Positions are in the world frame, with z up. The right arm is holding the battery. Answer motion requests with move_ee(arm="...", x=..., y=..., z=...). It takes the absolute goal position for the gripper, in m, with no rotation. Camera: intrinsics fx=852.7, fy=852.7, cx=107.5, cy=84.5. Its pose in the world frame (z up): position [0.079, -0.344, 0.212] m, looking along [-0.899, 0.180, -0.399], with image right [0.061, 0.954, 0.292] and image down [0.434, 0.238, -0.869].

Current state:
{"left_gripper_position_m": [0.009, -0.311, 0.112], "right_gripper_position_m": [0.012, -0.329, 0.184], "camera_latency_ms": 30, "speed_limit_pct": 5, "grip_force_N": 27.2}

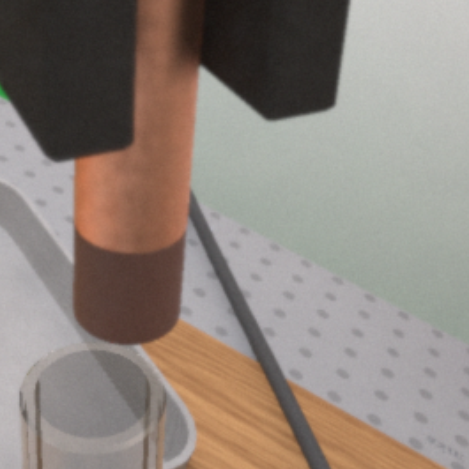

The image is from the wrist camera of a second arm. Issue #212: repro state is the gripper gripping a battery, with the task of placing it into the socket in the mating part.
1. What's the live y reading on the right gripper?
-0.329 m

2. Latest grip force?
27.2 N

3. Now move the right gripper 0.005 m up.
move_ee(arm="right", x=0.012, y=-0.329, z=0.189)

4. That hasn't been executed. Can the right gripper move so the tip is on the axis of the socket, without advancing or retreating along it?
move_ee(arm="right", x=0.012, y=-0.332, z=0.183)
